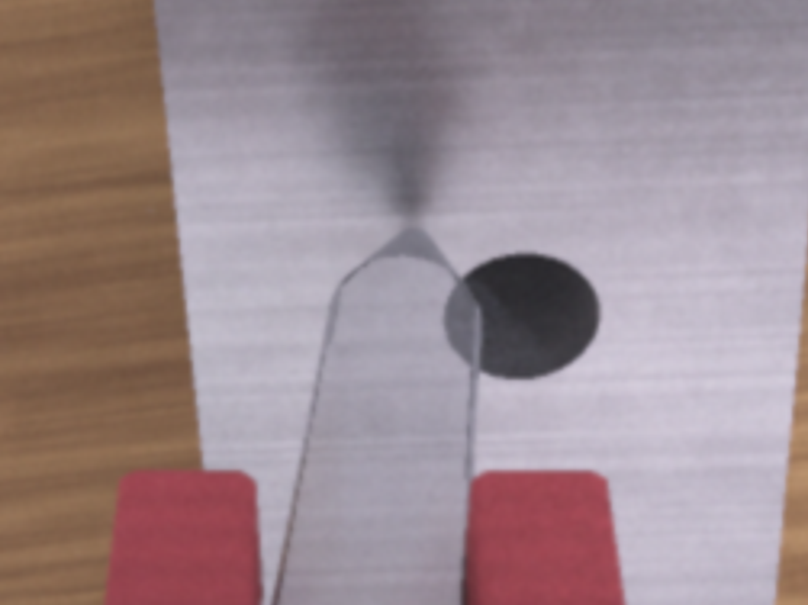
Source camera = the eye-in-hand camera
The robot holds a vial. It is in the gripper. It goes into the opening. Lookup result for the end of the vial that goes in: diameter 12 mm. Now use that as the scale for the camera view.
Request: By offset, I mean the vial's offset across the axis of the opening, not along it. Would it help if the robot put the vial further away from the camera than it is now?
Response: Yes
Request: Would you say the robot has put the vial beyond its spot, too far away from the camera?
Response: No
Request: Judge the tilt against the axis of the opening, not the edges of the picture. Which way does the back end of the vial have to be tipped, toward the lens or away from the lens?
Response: Away from the lens
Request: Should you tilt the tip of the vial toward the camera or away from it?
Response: toward
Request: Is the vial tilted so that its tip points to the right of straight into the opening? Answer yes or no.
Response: yes
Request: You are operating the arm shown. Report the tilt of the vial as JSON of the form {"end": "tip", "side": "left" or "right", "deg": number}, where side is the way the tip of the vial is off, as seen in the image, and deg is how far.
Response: {"end": "tip", "side": "right", "deg": 6}
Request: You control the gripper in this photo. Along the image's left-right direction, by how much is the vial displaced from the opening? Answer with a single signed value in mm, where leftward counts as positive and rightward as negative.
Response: +8.4 mm
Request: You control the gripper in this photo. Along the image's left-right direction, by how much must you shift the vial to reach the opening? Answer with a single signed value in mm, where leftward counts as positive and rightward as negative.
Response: -8.4 mm
